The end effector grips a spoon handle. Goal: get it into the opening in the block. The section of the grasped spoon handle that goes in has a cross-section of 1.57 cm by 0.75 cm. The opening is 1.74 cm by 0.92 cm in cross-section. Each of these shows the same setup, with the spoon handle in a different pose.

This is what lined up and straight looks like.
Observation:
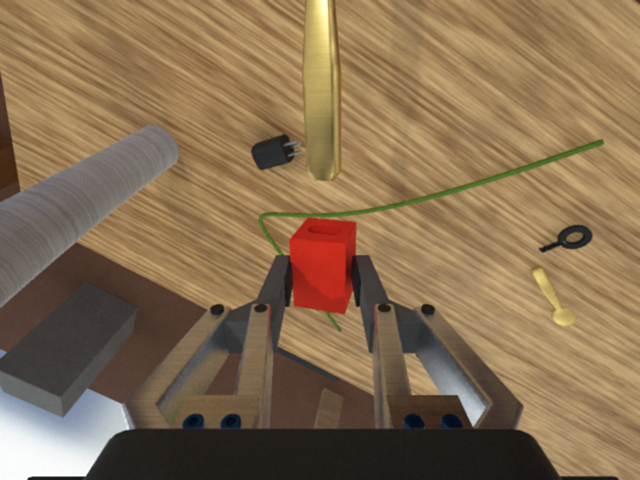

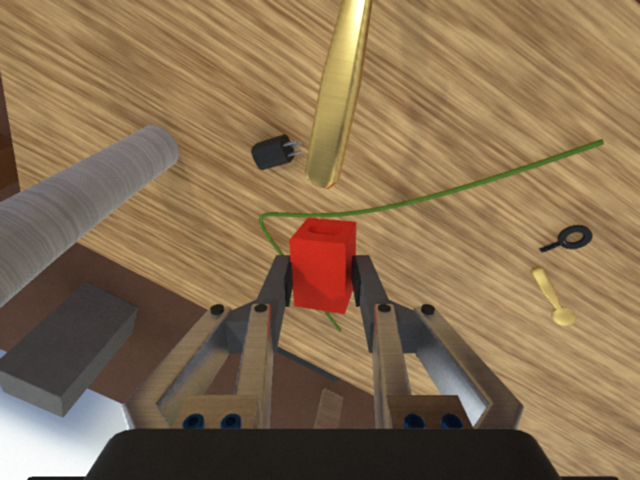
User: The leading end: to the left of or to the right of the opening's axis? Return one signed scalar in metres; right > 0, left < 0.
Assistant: -0.0019

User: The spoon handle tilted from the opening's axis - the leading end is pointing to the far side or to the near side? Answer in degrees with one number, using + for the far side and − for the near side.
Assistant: +2

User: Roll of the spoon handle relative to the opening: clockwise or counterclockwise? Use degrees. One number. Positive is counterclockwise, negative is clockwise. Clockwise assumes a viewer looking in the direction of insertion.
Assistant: -3

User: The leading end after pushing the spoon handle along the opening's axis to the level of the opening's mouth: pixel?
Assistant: (321, 233)

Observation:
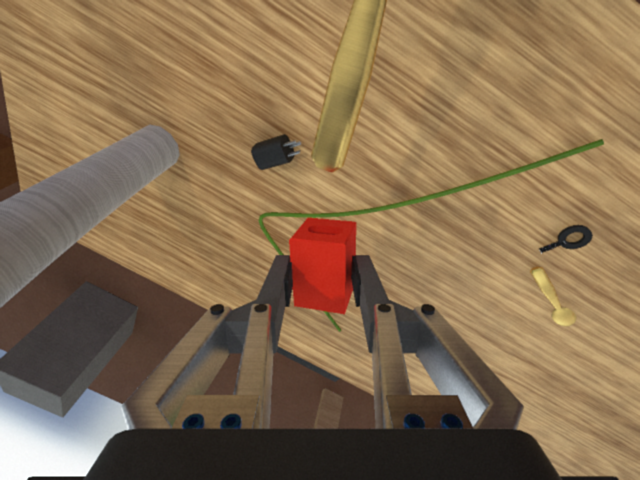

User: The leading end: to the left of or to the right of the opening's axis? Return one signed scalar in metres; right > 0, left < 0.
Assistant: +0.0006

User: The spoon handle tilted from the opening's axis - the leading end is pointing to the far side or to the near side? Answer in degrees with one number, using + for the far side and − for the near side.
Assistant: +12

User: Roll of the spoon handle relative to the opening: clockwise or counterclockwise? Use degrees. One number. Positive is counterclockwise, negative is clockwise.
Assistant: 0

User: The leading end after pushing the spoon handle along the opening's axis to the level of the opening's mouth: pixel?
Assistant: (326, 224)

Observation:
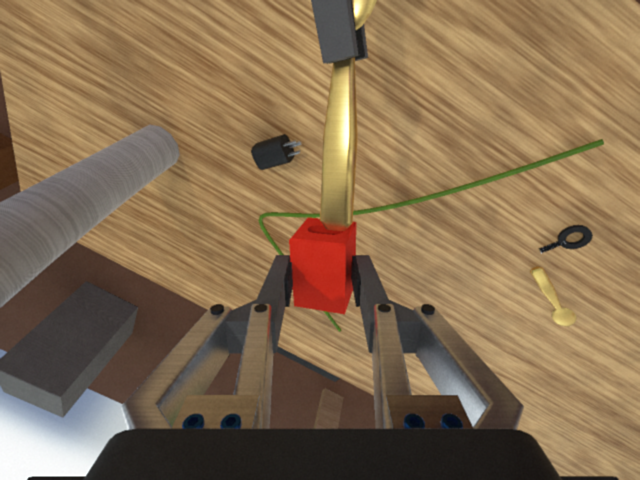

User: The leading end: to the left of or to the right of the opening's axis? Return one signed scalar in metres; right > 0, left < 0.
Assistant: +0.0050

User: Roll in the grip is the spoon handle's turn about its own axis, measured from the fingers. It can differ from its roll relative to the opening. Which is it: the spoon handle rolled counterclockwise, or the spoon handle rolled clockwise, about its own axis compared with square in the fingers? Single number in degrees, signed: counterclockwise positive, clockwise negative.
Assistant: 0

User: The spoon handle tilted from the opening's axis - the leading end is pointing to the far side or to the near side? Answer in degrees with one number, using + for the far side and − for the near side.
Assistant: -13

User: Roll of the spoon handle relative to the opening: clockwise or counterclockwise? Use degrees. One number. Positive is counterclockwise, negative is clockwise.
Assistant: -3

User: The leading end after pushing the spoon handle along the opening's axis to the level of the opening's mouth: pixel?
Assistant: (335, 230)

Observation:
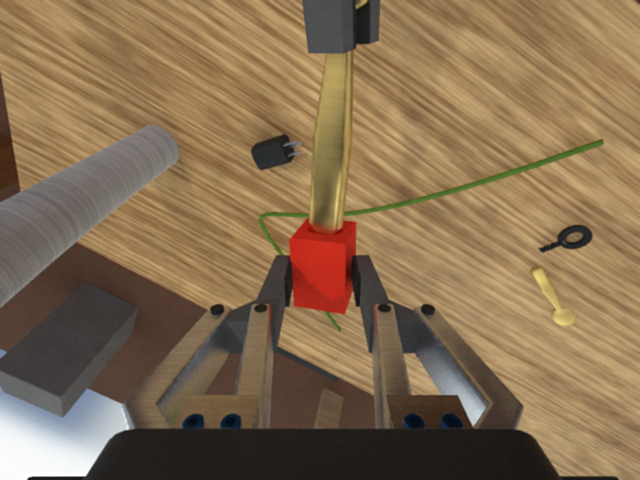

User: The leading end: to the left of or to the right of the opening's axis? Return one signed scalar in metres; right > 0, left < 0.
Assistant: -0.0001

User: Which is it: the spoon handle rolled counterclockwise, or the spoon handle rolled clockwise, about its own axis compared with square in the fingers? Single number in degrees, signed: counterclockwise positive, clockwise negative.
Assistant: +16

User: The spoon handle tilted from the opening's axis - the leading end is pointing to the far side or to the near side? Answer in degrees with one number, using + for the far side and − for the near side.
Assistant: +7

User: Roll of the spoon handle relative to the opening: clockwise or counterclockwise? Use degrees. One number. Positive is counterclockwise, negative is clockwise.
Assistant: -1

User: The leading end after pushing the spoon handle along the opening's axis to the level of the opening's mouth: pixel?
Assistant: (325, 234)

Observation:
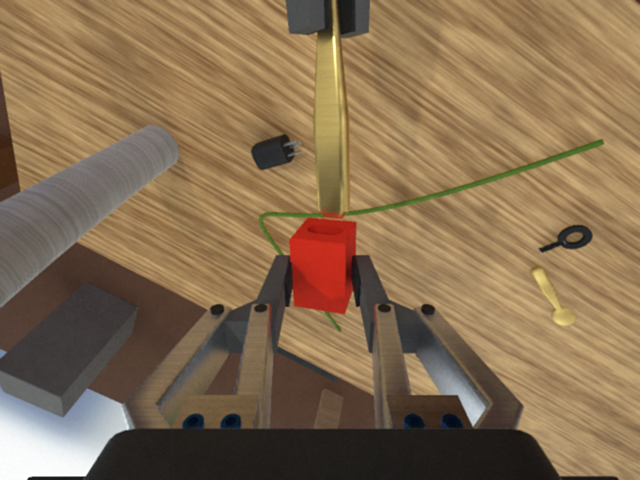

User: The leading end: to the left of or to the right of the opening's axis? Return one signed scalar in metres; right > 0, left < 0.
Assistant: +0.0041

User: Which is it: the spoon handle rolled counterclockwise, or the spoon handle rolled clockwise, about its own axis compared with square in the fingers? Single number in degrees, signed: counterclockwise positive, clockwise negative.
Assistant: +30

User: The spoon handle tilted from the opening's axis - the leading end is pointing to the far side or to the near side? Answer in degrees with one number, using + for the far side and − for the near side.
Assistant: -3

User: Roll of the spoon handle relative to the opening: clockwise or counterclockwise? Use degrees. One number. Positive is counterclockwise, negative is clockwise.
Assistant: -8

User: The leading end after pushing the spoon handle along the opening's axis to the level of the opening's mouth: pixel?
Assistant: (333, 230)

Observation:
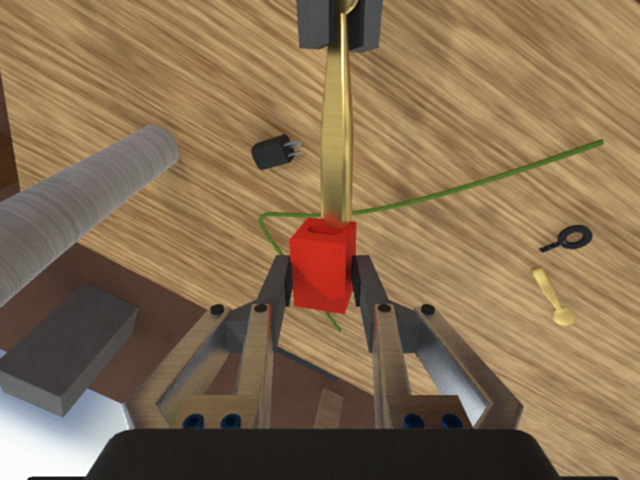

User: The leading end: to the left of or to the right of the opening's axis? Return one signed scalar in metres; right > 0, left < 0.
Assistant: +0.0051

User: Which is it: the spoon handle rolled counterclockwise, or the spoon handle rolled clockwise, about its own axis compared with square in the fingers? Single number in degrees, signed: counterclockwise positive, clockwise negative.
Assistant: +31

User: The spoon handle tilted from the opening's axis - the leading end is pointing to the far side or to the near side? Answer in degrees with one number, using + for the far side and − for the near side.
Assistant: -5

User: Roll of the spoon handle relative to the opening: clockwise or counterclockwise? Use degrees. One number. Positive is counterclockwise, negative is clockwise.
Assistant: -19

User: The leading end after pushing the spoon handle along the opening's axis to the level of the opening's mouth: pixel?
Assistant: (335, 230)
